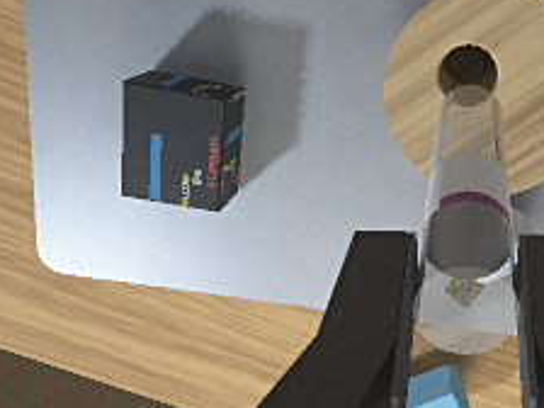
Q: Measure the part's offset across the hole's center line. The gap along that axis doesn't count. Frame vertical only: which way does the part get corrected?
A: Toward the top
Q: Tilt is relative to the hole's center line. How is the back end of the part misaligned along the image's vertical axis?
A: Tilted down
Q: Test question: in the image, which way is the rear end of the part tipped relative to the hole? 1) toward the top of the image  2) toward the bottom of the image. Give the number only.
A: 2
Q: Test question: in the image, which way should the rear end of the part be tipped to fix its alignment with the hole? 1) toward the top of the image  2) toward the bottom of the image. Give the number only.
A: 1
